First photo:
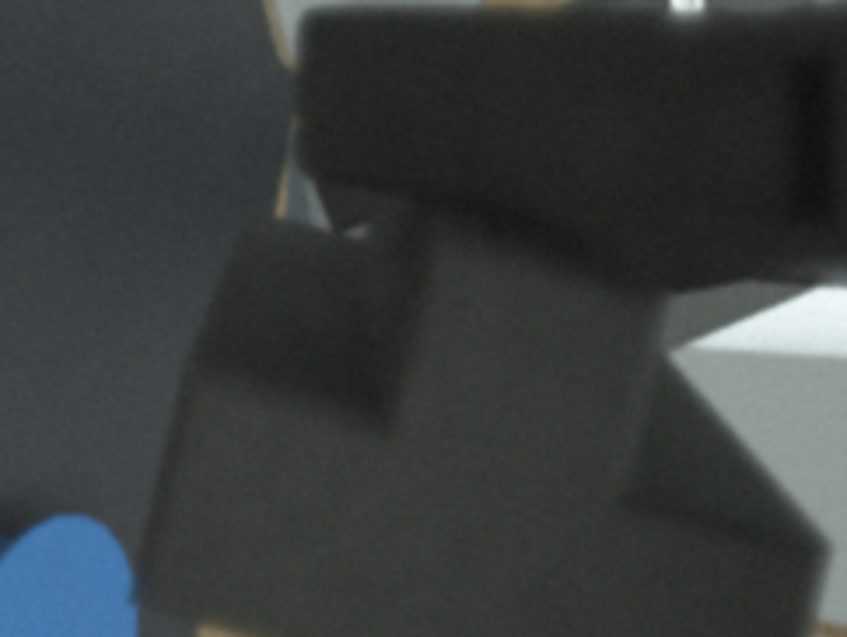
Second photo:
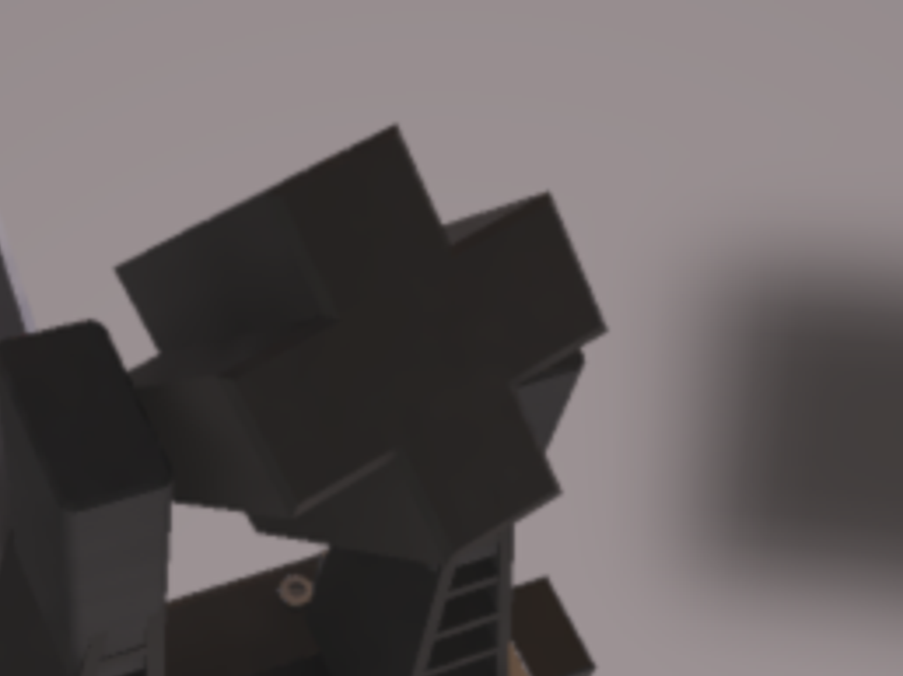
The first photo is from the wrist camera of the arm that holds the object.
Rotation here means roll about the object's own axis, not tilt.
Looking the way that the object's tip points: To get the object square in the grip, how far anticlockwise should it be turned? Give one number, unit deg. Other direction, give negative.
13
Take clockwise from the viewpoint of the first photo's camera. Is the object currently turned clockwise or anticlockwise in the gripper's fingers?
clockwise
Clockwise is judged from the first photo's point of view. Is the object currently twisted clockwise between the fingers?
yes
